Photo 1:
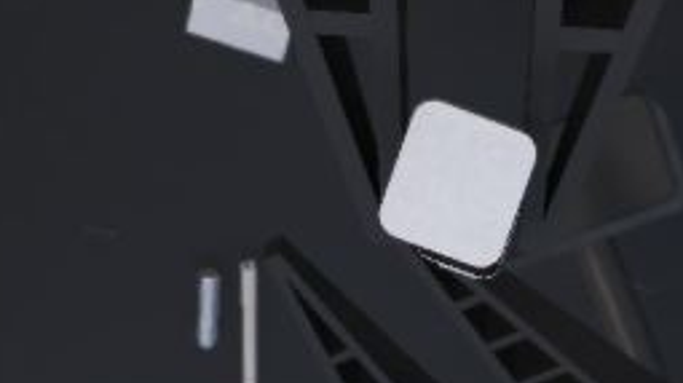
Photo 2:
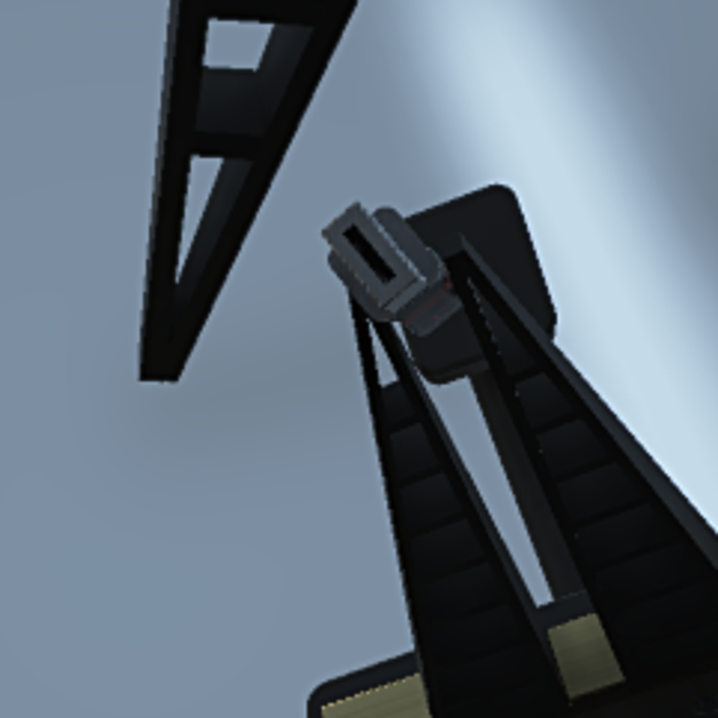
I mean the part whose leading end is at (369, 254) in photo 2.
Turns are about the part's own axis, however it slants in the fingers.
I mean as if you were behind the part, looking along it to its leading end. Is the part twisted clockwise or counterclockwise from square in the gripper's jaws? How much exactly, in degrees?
clockwise, 17.1 deg
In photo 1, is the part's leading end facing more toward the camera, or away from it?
away
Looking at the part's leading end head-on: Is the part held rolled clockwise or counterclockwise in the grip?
counterclockwise
